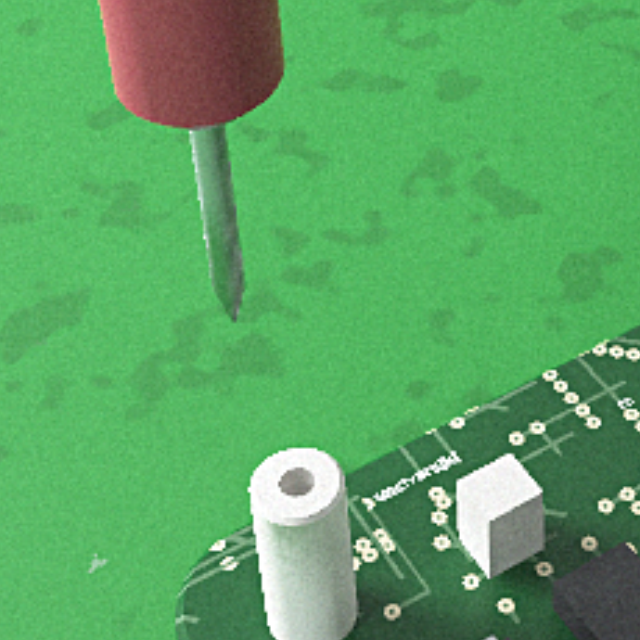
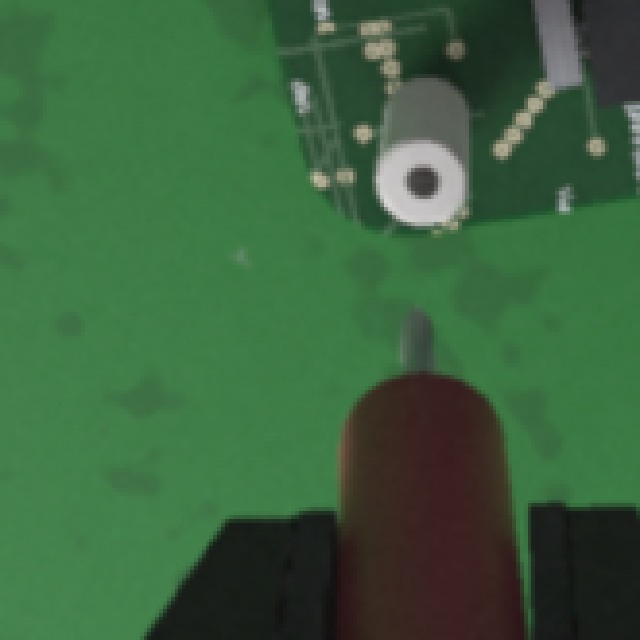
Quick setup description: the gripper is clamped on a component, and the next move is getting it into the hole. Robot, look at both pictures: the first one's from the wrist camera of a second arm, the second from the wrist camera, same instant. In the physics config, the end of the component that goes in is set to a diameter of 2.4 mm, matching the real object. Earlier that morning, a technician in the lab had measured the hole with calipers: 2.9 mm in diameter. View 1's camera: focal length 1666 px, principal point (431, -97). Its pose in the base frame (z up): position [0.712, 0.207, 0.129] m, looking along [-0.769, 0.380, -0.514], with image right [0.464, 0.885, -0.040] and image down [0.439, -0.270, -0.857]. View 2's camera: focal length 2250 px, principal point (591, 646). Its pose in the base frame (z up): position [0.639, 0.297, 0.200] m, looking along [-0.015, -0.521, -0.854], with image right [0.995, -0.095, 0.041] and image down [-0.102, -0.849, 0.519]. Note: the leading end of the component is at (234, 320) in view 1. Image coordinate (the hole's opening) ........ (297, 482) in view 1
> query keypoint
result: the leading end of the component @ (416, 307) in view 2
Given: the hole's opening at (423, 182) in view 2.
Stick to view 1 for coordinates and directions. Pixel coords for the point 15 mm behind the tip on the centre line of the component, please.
(212, 166)

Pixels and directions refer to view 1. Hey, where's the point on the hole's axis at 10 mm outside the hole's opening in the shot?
(286, 392)

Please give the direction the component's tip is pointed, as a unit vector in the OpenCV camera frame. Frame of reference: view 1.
[0.03, 0.83, 0.55]

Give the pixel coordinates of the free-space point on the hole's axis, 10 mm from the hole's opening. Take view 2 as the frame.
(420, 226)

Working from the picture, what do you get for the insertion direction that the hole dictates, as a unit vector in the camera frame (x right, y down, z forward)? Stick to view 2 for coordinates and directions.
[-0.04, -0.52, 0.85]

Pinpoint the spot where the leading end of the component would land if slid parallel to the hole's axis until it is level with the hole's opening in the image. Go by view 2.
(422, 219)

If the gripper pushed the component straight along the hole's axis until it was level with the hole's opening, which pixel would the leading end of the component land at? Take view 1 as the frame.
(258, 493)

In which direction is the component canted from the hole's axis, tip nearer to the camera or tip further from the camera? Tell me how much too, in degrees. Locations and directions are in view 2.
0.2° nearer

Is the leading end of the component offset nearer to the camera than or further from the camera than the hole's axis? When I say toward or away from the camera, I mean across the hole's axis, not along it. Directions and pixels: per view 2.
Further

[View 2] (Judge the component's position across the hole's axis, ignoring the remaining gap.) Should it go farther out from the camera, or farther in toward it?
Farther in toward the camera, 3 mm.

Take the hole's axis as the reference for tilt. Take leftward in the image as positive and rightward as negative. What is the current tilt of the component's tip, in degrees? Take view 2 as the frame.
2.7°

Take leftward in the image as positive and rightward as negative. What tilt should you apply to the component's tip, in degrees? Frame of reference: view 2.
-2.7°

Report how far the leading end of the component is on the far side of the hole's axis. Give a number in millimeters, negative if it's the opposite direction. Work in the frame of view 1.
0

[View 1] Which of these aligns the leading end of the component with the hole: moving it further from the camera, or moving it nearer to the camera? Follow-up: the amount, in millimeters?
0 mm
